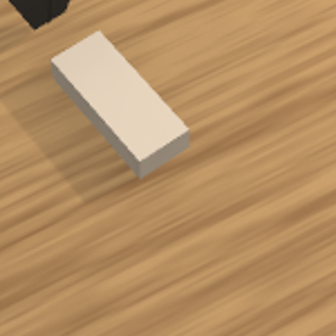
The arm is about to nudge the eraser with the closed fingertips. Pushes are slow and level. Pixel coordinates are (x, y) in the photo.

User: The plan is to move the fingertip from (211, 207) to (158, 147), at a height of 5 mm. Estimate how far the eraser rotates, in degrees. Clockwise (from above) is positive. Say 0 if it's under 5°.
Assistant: 0
